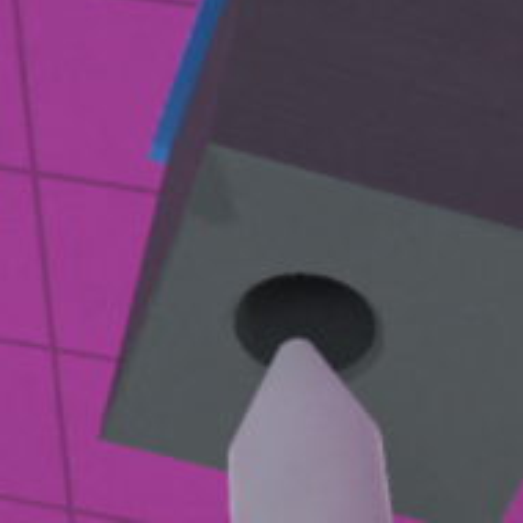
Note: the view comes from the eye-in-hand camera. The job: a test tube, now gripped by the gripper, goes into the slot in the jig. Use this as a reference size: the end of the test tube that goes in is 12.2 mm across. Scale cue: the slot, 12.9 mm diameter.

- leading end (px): [296, 352]
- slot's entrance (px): [303, 332]
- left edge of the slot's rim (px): [232, 324]
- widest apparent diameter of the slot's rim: 143 px
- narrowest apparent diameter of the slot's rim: 103 px
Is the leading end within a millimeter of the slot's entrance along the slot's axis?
no
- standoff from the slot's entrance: 9.0 mm
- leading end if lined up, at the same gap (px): [292, 412]
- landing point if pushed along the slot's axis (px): [307, 274]
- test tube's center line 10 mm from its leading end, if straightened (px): [282, 448]
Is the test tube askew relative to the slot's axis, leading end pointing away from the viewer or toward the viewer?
away
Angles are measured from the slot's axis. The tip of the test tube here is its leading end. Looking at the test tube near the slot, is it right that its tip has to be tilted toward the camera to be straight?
Yes
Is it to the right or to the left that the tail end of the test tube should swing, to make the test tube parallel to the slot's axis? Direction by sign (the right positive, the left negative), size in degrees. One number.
-10
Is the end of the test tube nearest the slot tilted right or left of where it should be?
left
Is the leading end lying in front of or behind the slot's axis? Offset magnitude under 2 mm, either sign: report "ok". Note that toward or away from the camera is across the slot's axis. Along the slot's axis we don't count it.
in front
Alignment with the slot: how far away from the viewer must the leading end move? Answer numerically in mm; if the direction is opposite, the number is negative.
7.2
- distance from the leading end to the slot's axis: 7.2 mm
